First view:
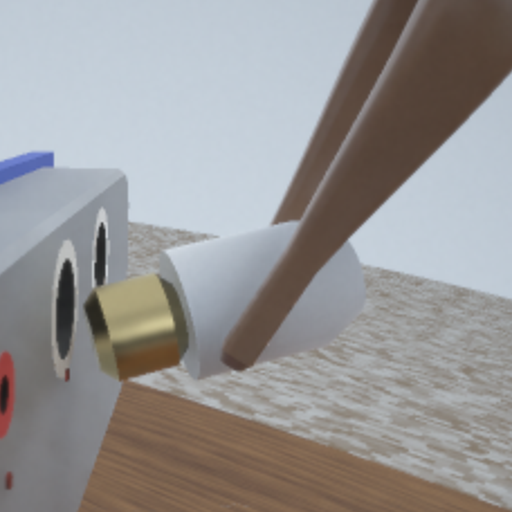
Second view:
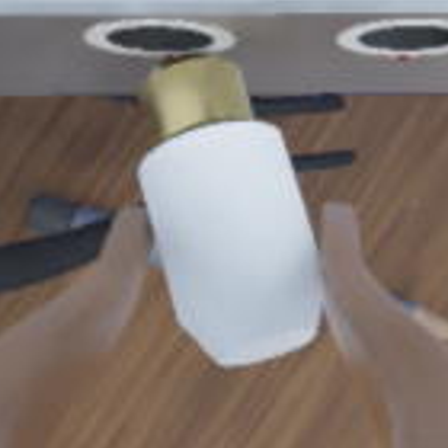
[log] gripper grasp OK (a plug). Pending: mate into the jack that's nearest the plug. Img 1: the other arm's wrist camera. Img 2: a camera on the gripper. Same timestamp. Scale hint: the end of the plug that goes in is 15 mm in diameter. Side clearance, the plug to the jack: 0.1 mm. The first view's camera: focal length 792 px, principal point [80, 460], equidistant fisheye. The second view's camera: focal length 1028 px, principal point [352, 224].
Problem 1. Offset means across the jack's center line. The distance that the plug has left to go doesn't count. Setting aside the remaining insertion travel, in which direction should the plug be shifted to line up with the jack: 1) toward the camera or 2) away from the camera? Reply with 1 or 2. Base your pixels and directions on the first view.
1
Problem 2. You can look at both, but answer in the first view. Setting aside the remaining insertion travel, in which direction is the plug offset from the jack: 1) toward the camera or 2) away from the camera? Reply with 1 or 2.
2
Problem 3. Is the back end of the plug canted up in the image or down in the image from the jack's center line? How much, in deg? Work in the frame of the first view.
18 degrees up
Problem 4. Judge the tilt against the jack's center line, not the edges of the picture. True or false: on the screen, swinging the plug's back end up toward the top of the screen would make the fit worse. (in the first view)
True
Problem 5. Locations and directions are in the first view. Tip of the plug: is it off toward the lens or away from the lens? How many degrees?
Toward the lens, 12°
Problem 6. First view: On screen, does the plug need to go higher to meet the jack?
Yes
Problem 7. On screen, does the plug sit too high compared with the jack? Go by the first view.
No
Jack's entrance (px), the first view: [65, 309]
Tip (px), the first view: [91, 338]
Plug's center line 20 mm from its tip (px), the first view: [215, 306]
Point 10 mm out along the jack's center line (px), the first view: [132, 312]
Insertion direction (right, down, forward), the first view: [-0.99, -0.08, 0.15]
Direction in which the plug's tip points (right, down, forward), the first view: [-0.97, 0.26, 0.00]
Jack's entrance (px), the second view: [160, 39]
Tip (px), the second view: [185, 71]
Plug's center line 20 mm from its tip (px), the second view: [222, 195]
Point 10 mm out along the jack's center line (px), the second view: [160, 109]
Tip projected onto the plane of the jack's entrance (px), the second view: [185, 48]
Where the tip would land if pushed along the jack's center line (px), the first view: [69, 337]
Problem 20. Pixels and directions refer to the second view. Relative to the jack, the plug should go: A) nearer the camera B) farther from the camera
A
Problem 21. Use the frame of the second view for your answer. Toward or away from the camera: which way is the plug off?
Away from the camera
